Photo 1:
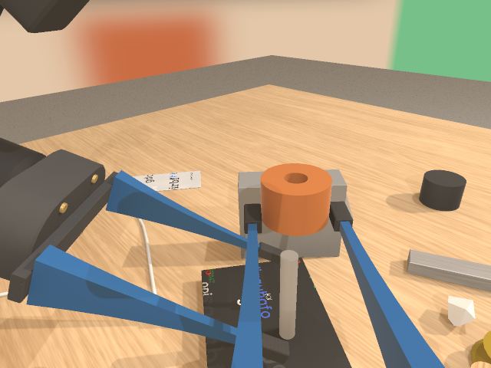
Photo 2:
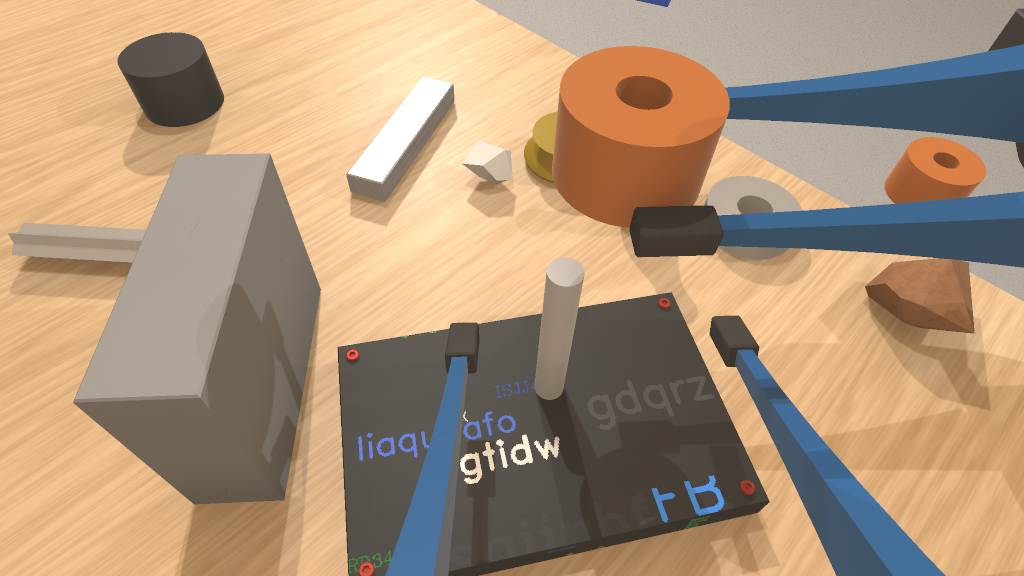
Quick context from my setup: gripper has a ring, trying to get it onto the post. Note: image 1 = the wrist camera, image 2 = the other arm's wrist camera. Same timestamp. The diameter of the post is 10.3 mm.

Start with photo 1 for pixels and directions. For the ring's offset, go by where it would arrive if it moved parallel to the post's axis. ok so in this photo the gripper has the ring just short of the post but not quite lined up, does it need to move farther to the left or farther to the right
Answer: farther to the left
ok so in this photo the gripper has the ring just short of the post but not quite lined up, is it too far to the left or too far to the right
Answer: too far to the right
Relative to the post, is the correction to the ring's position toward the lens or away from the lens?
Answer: Away from the lens
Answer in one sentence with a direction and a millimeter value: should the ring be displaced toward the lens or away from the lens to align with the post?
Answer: It should be displaced 11 mm away from the lens.
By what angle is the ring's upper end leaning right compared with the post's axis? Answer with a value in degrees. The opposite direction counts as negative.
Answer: 0.0
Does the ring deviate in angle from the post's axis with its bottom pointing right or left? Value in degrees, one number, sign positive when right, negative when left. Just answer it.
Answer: 0.0
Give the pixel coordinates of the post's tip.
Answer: [289, 255]
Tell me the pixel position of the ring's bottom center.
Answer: [294, 216]
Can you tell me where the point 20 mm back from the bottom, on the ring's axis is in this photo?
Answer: [295, 181]
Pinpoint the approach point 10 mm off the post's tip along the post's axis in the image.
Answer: [289, 241]
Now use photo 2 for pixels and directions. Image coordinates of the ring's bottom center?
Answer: [625, 174]
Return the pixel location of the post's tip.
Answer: [565, 271]
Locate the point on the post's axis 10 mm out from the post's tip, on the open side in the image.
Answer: [569, 247]
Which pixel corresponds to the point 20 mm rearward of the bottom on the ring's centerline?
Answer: [642, 100]
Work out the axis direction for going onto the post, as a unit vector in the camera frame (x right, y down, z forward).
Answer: [-0.02, 0.61, 0.79]
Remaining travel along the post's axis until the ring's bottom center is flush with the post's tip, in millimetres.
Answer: 34 mm
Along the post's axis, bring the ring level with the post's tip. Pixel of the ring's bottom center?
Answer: [604, 268]
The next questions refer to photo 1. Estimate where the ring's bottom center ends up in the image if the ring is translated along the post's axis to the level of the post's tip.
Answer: [292, 268]
